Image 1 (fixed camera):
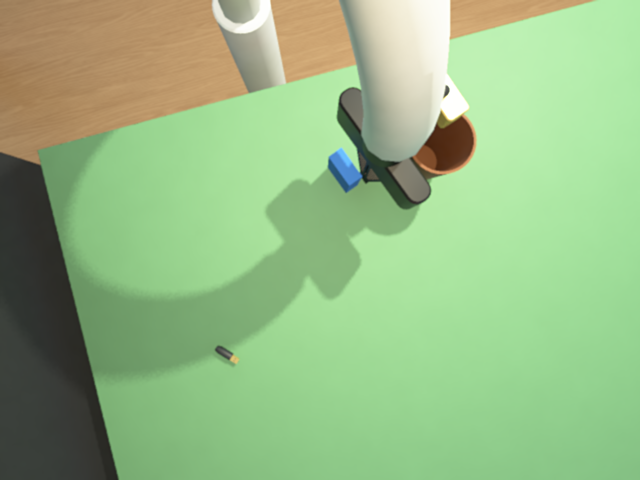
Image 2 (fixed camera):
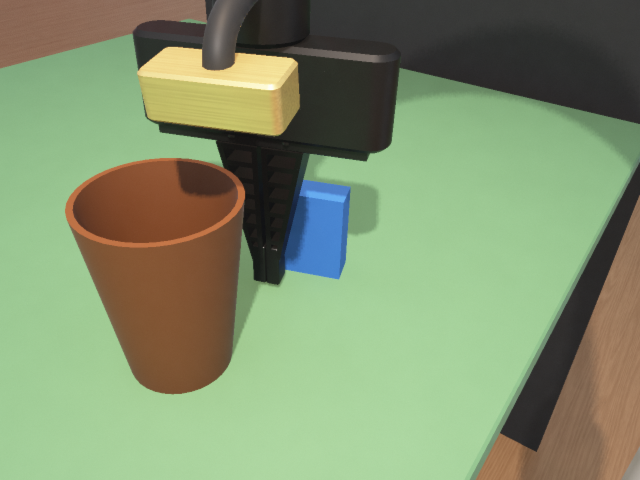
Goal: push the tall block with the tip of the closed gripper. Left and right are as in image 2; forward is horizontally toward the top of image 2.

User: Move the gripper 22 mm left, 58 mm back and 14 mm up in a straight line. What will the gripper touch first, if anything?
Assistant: The cup
